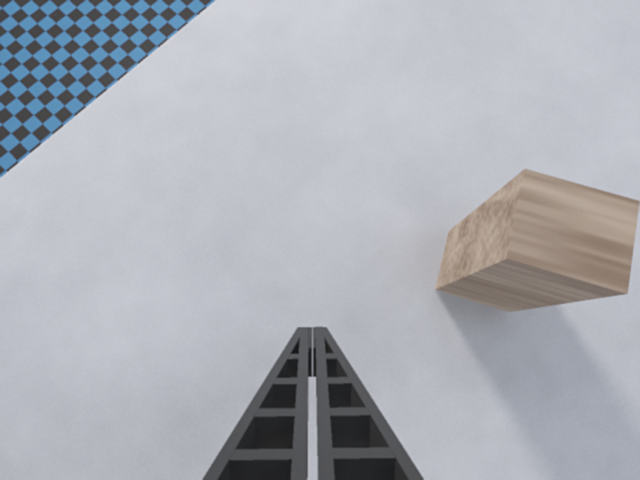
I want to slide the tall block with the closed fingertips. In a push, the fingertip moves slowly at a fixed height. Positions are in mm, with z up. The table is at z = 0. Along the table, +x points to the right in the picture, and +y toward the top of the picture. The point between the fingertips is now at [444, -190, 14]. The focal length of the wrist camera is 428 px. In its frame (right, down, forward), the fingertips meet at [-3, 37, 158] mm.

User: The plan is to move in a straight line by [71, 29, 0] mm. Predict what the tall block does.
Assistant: It slides along with almost no turn.

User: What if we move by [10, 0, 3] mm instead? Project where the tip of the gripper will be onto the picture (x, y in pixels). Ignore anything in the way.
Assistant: [340, 340]
